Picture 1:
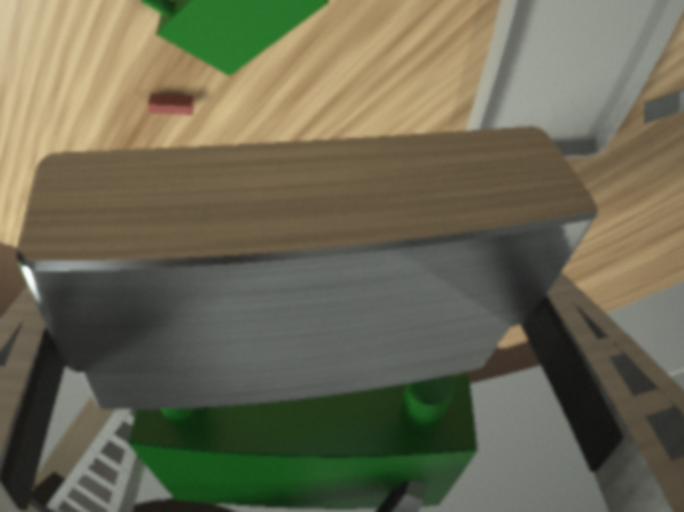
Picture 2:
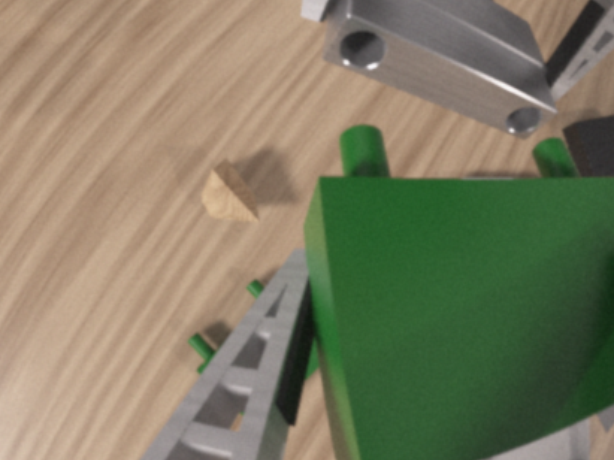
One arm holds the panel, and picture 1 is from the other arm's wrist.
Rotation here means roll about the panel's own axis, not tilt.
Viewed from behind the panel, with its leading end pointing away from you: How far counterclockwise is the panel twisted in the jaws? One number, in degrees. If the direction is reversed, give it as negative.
-22.4
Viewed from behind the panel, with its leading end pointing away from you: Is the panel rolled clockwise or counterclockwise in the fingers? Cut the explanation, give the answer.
Clockwise
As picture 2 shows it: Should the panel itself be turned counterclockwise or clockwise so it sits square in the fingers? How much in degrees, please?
Counterclockwise, 22.4°
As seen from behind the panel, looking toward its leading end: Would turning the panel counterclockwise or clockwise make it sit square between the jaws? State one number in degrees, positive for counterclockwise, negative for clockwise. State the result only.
22.4
